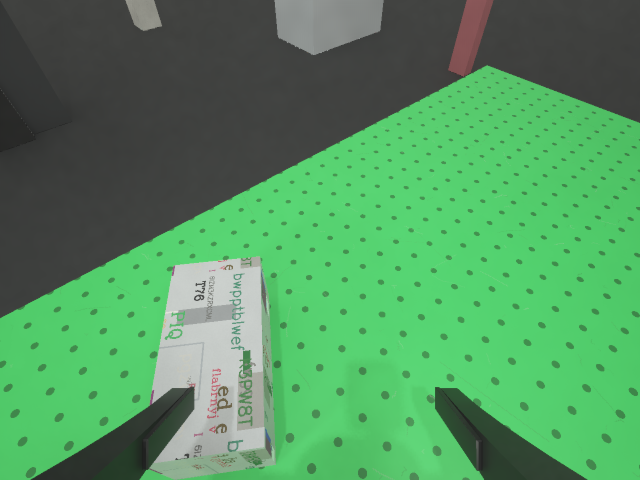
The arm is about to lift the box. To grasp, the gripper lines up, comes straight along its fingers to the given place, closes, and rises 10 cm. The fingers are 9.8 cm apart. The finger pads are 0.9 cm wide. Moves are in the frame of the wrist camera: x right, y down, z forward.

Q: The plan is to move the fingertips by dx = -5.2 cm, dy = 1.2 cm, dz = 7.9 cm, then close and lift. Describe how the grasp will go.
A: It's held firmly, and lifts cleanly.

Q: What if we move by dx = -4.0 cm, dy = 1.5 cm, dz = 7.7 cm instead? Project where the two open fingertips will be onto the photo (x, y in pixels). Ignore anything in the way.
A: (174, 366) and (330, 366)

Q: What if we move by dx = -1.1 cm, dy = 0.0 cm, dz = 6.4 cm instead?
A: (214, 348) and (380, 349)
